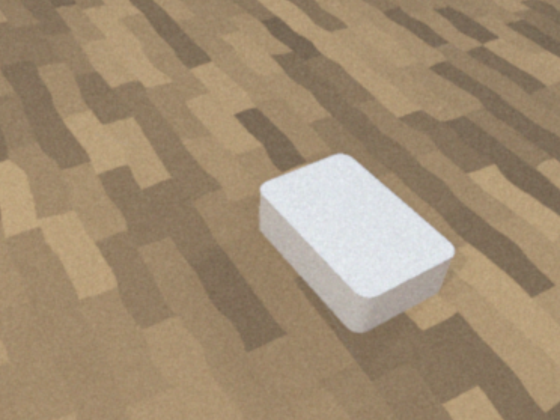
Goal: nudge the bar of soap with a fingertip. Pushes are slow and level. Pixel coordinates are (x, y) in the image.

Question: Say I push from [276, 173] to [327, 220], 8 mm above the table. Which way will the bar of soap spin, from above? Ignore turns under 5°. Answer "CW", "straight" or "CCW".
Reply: straight
